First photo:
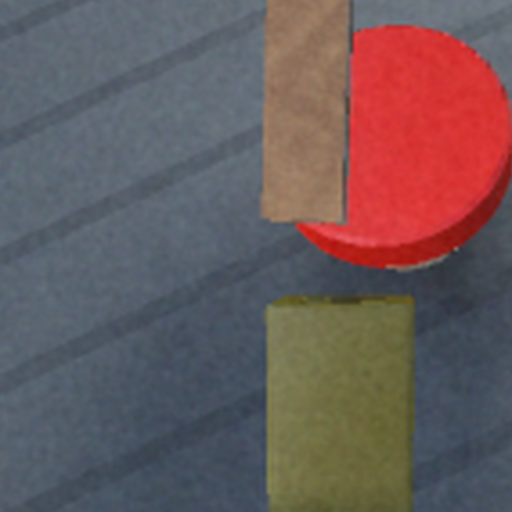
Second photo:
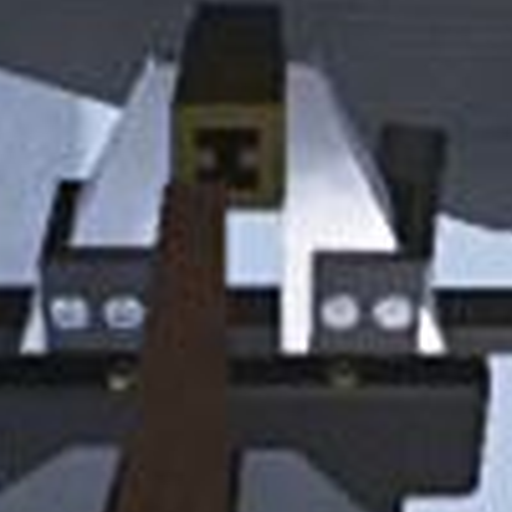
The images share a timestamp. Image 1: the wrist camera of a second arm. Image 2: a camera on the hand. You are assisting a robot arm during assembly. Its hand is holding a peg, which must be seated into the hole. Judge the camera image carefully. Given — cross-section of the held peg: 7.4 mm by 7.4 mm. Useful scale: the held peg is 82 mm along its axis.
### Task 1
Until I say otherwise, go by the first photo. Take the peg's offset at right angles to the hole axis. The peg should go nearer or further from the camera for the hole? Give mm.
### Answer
Further, 3 mm.

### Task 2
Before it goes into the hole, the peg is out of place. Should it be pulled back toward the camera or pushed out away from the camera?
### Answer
Pushed out

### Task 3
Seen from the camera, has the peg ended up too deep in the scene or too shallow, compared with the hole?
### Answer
Too shallow

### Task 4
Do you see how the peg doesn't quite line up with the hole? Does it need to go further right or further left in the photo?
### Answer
It needs to go further right.

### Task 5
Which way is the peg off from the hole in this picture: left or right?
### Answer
left

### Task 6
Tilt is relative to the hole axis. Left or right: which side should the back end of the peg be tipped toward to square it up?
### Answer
Left

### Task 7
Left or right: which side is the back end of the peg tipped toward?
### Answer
Right
